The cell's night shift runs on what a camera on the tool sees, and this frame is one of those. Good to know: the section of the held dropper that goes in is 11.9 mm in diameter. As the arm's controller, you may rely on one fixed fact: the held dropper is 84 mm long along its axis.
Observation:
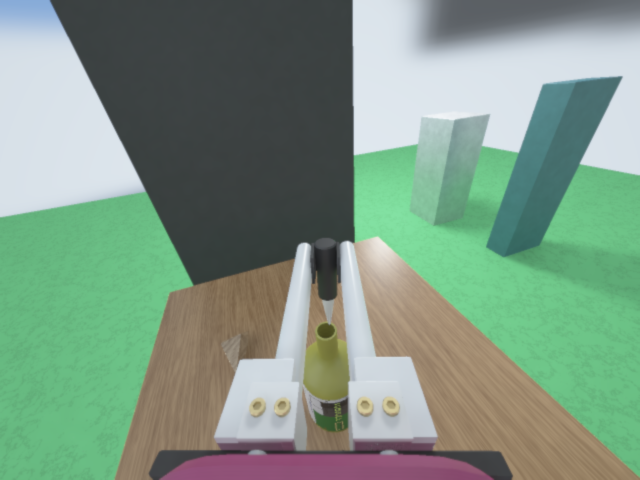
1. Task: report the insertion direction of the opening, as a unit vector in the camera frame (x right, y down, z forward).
[0.09, 0.84, 0.54]

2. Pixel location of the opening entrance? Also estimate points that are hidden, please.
(325, 330)

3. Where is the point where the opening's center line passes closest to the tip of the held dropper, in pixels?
(323, 311)

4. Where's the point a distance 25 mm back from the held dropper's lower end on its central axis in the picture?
(328, 302)

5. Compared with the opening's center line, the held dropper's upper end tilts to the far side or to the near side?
far side

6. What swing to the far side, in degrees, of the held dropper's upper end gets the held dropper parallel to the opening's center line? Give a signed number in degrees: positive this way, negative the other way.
-3

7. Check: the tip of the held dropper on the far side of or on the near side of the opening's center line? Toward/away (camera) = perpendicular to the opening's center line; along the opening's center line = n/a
near side

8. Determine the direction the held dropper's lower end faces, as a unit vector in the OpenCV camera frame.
[0.06, 0.87, 0.49]

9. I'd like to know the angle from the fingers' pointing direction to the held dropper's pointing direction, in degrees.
90

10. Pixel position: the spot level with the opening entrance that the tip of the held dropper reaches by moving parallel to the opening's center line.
(331, 342)

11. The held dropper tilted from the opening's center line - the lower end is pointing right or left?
left

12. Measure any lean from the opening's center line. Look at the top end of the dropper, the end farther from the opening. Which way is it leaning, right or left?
Right
